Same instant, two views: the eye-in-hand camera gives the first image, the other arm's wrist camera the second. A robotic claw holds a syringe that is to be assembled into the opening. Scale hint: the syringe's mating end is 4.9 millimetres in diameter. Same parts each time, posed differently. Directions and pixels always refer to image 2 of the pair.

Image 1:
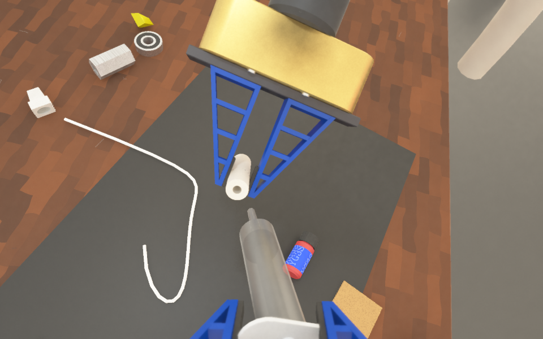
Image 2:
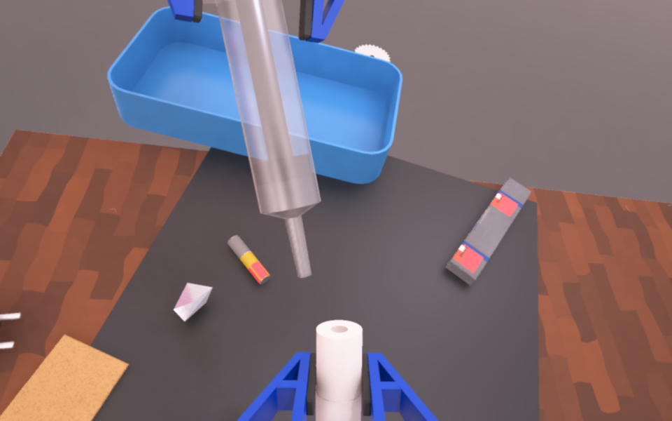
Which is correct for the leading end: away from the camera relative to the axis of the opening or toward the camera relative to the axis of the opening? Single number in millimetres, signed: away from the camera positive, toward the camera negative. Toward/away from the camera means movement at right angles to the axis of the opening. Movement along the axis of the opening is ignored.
+2.7
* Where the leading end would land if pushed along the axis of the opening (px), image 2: [304, 325]

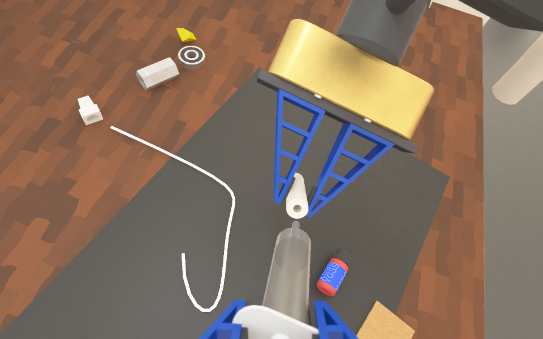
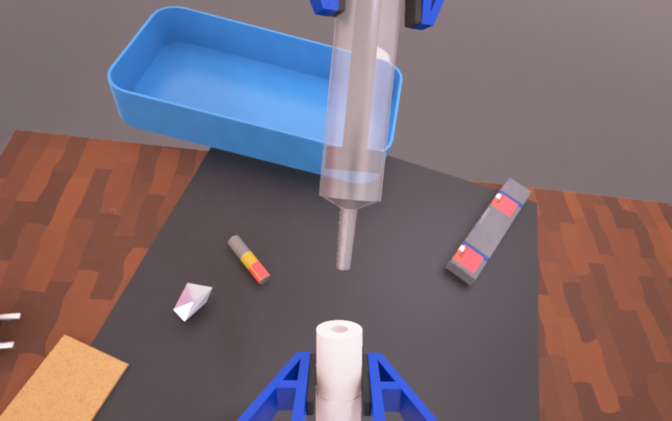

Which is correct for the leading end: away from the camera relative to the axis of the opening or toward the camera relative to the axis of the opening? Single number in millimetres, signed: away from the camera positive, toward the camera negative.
+1.6
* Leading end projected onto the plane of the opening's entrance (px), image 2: [342, 327]

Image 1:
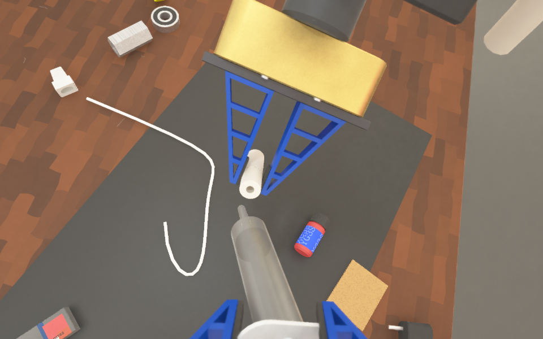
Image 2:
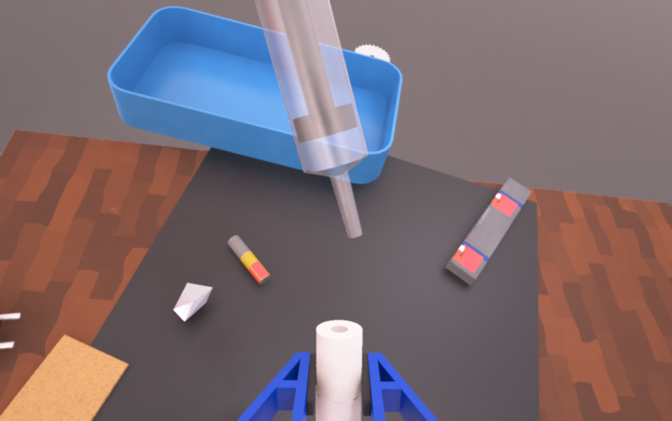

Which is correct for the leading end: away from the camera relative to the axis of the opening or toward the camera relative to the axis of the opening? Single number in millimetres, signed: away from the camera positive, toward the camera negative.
-3.6
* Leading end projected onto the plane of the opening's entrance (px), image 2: [354, 334]
